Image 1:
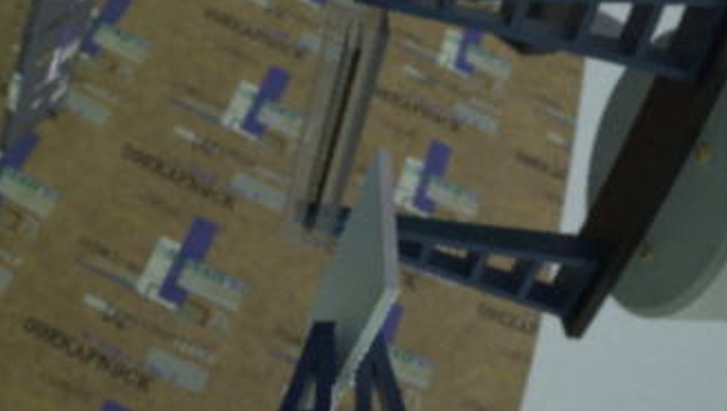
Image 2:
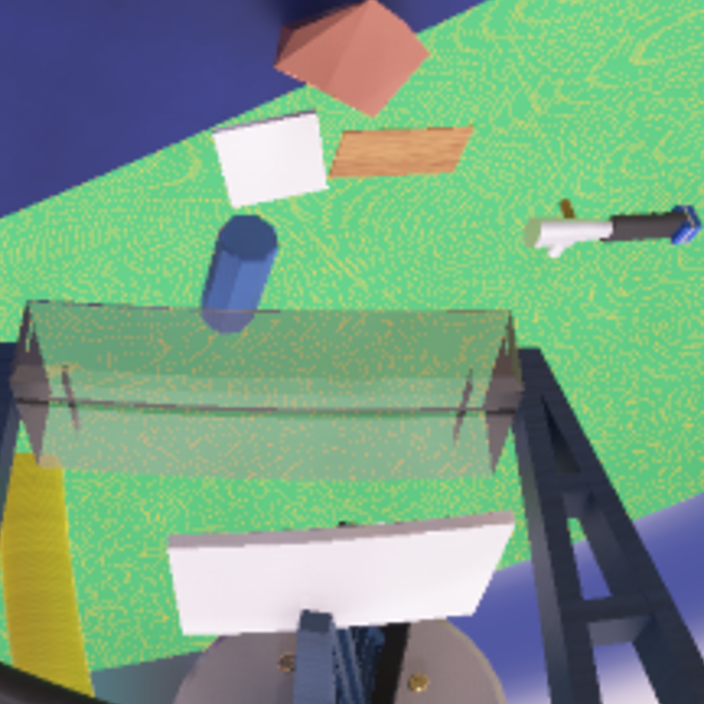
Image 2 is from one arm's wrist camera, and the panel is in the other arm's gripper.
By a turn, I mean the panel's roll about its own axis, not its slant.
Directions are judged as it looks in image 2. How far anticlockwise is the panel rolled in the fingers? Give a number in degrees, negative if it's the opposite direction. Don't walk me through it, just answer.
17
